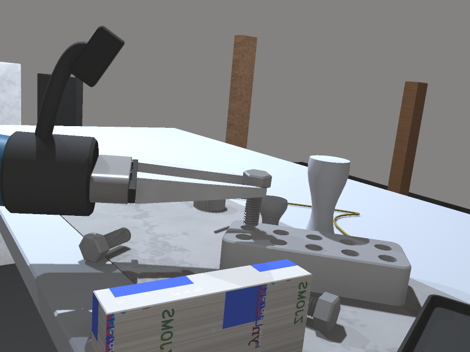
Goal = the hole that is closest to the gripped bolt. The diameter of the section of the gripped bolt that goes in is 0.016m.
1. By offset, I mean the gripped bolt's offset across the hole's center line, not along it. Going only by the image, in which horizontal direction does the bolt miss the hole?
Rightward
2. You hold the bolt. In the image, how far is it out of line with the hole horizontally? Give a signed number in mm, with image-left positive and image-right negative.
-2 mm
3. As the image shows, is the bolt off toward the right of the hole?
Yes
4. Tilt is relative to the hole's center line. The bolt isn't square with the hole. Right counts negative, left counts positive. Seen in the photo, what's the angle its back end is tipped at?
-2°
